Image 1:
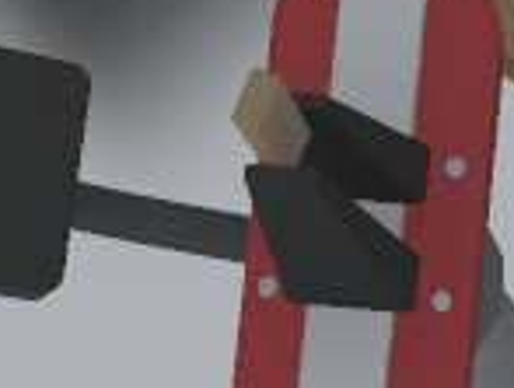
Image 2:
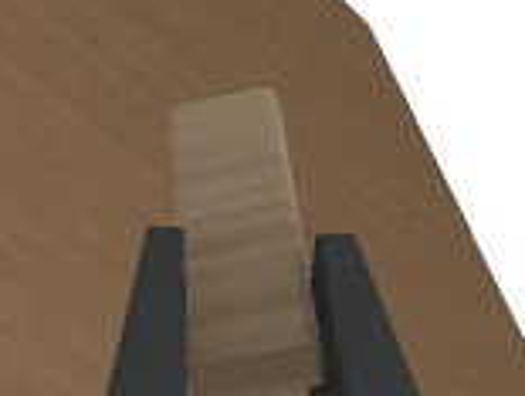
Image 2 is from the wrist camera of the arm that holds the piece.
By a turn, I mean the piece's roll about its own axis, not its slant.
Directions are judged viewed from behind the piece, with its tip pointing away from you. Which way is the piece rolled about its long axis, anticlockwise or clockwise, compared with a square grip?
Anticlockwise
